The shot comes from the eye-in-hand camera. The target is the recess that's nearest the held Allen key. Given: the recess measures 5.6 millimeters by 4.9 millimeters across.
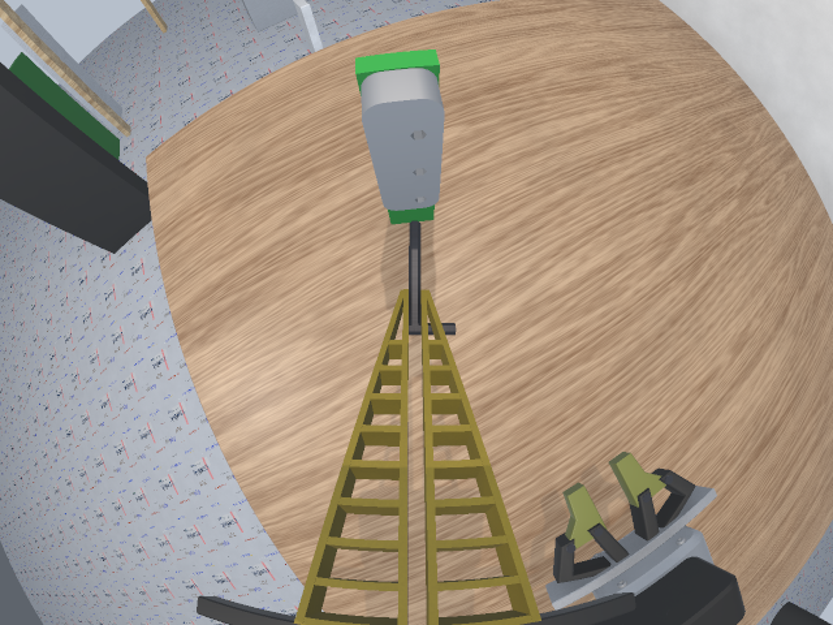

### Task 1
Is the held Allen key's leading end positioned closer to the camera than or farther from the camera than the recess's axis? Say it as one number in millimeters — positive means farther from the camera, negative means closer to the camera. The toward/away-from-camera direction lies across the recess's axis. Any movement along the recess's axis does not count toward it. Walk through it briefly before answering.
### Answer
Tip at (414,222), recess at (420,199)
Gap along the axis ≈ 8.1 mm
Pushed straight in, it lands at (413,207)
Its miss has a component of 6.7 px farther from the camera
Scale that way ≈ 1.01 px/mm
Offset = 6.7 / 1.01 = 6.6 mm
Final answer: 6.6
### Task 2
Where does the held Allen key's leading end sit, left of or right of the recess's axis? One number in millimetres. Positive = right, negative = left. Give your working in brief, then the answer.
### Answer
Tip at (414,222), recess at (420,199)
Gap along the axis ≈ 8.1 mm
Pushed straight in, it lands at (413,207)
Its miss has a component of 8.6 px left
Scale that way ≈ 2.16 px/mm
Offset = 8.6 / 2.16 = 4.0 mm
Final answer: -4.0
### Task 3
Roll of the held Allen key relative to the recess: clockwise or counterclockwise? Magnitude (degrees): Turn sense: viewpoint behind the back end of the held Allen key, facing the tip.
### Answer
Unclear from this view: probably between 9 degrees clockwise and 43 degrees counterclockwise. A closer look or another angle would help.
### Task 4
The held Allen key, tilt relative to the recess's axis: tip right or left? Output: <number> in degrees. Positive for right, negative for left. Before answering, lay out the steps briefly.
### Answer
Tip at (414,222)
50 mm back along its center line: (414,330)
If it were straight, that would be at (427,329)
The difference has a component of 12.4 px left
At about 2.34 px/mm, that's 12.4 / 2.34 = 5.3 mm
Its back end leans asin(5.3 / 50) = 6° that way, so its tip points right
Final answer: 6
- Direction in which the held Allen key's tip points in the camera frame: [0.00, -0.98, 0.17]
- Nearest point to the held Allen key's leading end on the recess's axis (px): (422,215)
